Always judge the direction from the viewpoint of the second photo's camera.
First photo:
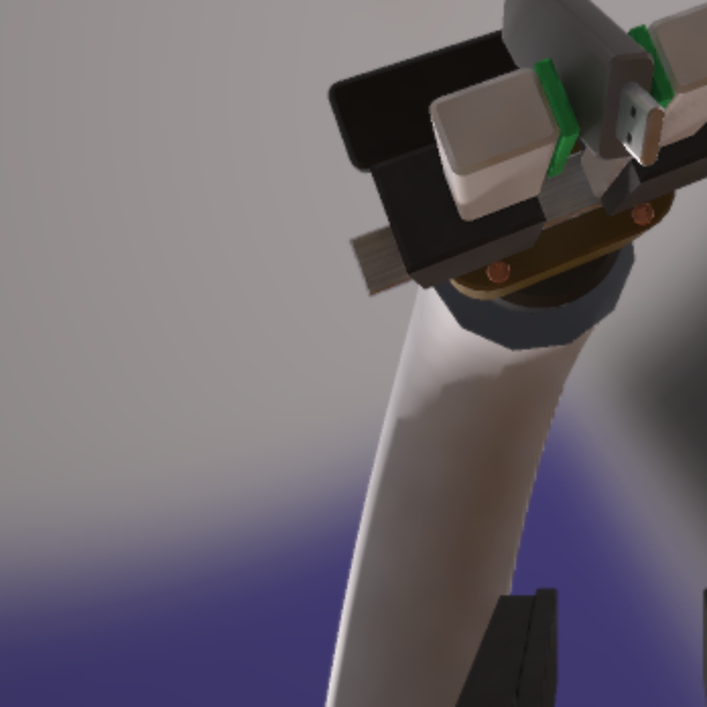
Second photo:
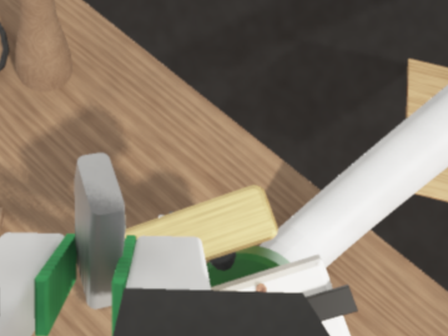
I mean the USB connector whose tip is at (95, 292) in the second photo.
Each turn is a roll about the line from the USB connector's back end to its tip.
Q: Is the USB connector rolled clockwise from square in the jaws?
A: no
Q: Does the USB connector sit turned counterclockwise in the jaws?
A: yes
